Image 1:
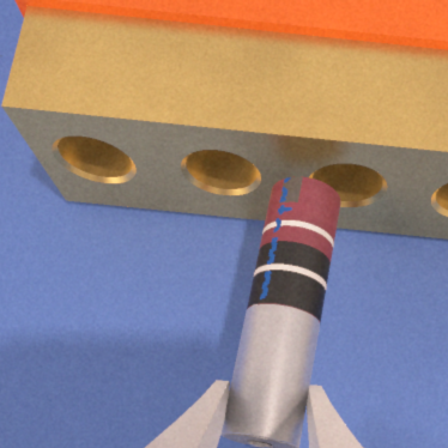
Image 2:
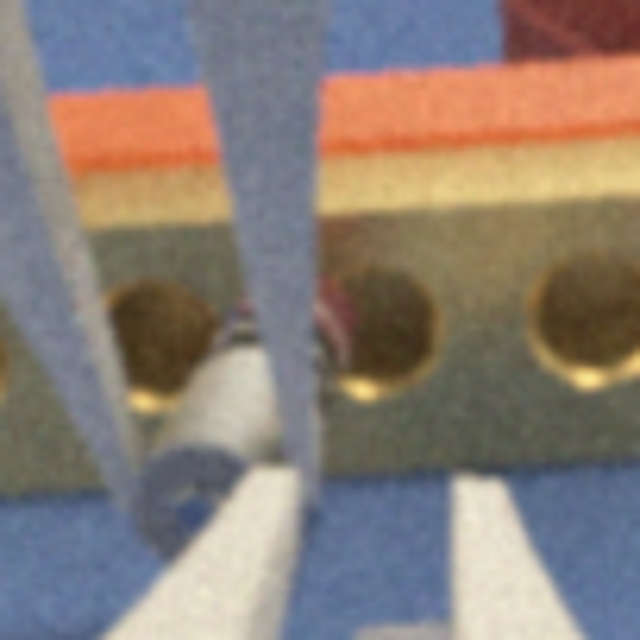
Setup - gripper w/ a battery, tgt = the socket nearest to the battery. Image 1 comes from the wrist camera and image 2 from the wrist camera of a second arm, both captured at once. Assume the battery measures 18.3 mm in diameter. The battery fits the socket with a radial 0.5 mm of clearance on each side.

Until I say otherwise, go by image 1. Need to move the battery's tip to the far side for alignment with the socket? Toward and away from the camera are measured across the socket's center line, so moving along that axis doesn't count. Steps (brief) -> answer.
Image 1: tip at (306,196), socket at (346,186)
Image 2: tip at (298,323), socket at (374,331)
Let g be the gap along the axis, d the offset away from image 1's camera, and s the offset to the right in image 1
s ≈ -10.5 mm
In image 1 it looks 3.0 mm out along the axis: 0.85 g + 0.52 d + 0.02 s = 3.0
In image 2 it looks 0.7 mm out along the axis: 0.38 g + 0.89 d - 0.27 s = 0.7
Solving: g = 7.1 mm, d = -5.4 mm
Answer: Yes

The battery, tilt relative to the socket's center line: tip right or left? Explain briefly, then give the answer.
Tip at (306,196)
50 mm back along its center line: (271,380)
If it were straight, that would be at (288,383)
The difference has a component of 16.6 px left
At about 4.2 px/mm, that's 16.6 / 4.2 = 4.0 mm
Its rear end leans asin(4.0 / 50) = 5° that way, so its tip points right
Answer: Right
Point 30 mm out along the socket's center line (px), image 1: (338,289)
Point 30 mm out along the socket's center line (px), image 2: (361,411)
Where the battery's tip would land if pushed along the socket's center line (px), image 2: (302,305)
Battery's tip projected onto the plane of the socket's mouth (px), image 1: (308,172)
